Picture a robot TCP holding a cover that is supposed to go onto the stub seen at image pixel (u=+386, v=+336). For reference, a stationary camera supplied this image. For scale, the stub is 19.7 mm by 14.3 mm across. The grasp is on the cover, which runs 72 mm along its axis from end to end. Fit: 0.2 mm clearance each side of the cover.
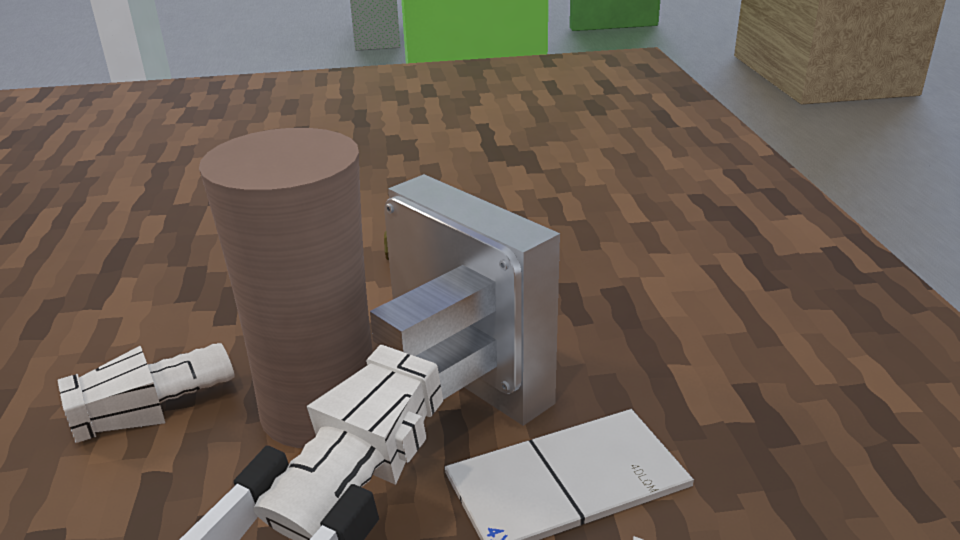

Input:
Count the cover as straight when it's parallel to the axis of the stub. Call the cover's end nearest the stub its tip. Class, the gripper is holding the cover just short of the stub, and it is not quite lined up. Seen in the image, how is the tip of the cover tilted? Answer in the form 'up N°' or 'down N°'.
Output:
up 17°
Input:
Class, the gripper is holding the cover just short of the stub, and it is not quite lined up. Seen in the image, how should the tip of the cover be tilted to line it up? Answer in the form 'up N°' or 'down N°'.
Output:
down 17°
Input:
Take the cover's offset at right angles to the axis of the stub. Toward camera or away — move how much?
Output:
16.1 mm away from the camera.
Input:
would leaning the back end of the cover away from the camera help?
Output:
yes
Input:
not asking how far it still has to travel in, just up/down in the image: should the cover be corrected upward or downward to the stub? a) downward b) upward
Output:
b
